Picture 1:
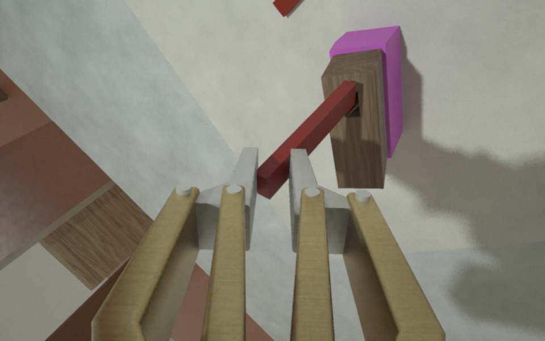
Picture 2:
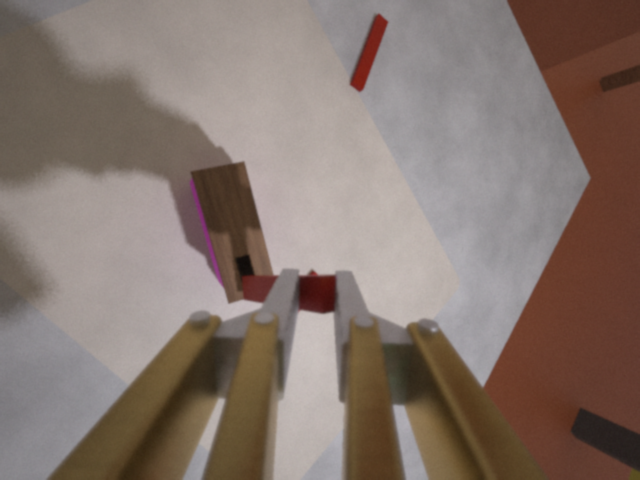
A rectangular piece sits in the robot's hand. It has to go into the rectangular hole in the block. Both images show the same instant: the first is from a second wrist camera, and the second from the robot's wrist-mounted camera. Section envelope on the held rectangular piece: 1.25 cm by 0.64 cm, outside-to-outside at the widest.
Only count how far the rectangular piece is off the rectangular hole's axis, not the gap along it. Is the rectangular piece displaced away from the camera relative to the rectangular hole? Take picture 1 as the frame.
No

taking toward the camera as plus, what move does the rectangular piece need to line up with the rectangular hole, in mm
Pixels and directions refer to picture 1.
-9.2 mm

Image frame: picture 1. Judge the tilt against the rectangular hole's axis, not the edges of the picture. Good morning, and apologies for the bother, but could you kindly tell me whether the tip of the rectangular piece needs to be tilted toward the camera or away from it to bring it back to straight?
Away

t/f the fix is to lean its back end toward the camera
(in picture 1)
true

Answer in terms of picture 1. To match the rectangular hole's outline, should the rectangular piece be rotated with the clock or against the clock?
against

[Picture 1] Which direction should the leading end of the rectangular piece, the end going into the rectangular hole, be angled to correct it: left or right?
left

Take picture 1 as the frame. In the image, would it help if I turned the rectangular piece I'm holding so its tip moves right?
No

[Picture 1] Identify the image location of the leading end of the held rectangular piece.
[349, 92]

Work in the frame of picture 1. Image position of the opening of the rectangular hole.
[351, 105]

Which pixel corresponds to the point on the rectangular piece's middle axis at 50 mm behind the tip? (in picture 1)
[295, 150]

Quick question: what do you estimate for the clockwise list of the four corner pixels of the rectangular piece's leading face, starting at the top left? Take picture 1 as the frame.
[344, 79], [356, 83], [354, 104], [343, 100]

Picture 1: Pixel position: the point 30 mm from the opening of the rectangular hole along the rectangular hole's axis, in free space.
[342, 132]

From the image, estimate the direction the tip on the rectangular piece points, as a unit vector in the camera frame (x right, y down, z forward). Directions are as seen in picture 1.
[0.59, -0.62, 0.52]

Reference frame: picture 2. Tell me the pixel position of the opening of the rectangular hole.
[245, 268]

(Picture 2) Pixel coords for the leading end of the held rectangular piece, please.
[248, 287]

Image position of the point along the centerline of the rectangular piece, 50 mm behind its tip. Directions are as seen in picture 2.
[293, 291]

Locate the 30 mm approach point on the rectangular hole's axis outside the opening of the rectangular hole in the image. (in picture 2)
[248, 280]

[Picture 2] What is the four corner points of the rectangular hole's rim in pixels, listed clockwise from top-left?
[234, 258], [249, 254], [255, 278], [241, 282]

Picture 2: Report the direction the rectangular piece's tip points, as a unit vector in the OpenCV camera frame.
[-0.56, 0.10, 0.82]

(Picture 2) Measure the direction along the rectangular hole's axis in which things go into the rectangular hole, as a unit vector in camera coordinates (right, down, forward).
[-0.28, -0.10, 0.95]

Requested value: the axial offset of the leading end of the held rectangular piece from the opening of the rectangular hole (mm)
5.5 mm

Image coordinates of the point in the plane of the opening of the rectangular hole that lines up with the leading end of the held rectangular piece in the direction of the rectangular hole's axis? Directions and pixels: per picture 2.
[247, 285]

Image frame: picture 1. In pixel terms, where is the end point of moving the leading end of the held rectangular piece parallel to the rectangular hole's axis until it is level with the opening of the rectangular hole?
[351, 88]

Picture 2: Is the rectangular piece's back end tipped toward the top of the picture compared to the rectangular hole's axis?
yes

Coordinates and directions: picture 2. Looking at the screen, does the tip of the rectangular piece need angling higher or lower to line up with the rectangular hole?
Higher
